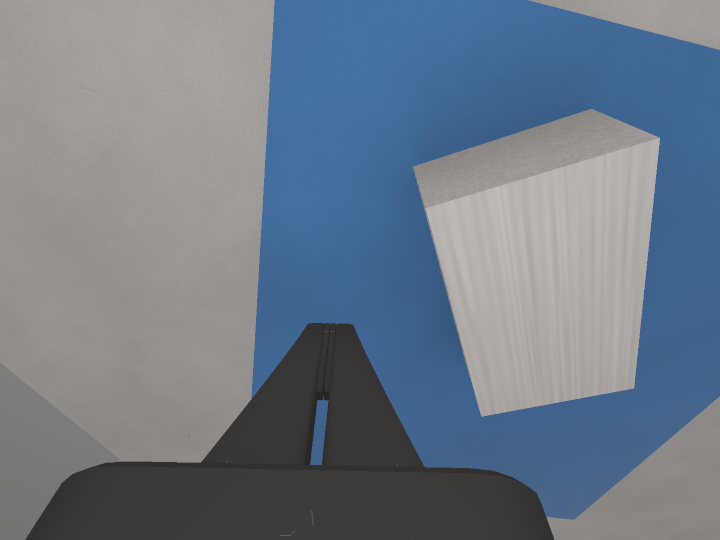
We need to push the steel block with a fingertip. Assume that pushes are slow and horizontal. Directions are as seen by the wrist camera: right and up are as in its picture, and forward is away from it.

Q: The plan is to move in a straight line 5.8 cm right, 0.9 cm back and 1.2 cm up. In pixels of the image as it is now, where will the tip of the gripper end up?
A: [504, 296]

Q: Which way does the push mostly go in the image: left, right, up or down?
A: right

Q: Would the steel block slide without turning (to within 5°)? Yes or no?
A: Yes

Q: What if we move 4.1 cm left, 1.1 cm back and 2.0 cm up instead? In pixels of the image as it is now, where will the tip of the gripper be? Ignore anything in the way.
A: [200, 270]

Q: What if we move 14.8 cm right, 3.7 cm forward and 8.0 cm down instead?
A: [664, 491]

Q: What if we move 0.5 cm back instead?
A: [329, 329]
